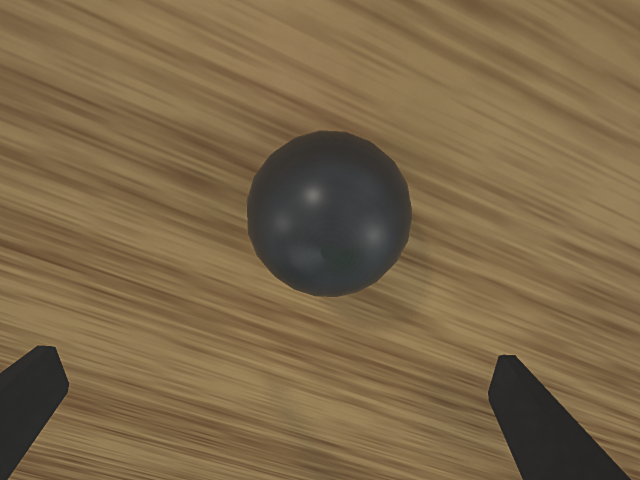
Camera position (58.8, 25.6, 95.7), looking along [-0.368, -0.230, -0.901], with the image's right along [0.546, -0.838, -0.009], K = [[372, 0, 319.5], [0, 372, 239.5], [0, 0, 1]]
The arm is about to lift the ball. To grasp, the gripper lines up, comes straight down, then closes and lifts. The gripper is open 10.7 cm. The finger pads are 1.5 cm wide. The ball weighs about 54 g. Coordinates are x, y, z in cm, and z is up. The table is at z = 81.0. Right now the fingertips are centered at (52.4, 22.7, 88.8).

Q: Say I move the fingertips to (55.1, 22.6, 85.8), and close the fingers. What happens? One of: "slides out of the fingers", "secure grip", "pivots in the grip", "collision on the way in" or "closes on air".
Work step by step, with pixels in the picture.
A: Open fingertips: (157, 236) and (519, 243)
Their height above the table: 4.8 cm
Way in: clear.
The fingers overlap it by 0.8 cm from their tips.
They meet a corner or a slope.
That's too steep for friction to hold.
Answer: slides out of the fingers
